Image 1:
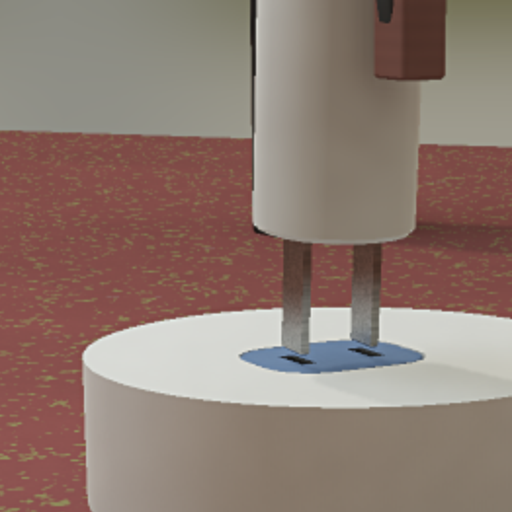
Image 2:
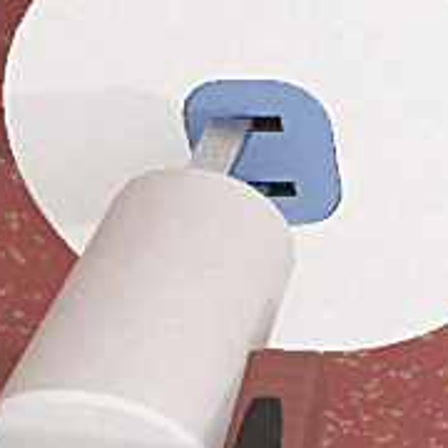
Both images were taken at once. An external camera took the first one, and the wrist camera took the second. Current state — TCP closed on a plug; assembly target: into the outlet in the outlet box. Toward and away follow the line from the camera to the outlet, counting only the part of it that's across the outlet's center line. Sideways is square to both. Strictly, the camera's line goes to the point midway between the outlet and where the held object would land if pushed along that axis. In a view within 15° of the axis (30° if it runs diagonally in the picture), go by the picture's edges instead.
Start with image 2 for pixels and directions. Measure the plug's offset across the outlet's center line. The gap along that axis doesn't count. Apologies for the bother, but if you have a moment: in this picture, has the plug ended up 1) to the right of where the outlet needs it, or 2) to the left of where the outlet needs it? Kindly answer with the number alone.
2
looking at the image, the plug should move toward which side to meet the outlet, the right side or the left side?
the right side
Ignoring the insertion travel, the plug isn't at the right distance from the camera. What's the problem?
It's too close to the camera.
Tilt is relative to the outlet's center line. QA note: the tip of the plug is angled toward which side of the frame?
Right
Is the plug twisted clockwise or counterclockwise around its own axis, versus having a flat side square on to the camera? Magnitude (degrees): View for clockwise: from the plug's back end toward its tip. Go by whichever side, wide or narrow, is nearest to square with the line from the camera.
30° counterclockwise
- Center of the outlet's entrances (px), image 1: (332, 355)
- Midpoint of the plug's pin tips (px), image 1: (329, 347)
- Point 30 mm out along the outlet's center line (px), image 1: (332, 167)
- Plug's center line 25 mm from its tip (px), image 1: (334, 190)
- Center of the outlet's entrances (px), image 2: (264, 157)
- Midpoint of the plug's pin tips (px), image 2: (242, 154)
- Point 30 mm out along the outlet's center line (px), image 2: (223, 288)
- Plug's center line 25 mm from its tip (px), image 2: (194, 262)
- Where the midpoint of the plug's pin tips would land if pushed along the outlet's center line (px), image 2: (245, 147)
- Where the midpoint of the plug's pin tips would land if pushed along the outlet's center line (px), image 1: (329, 359)
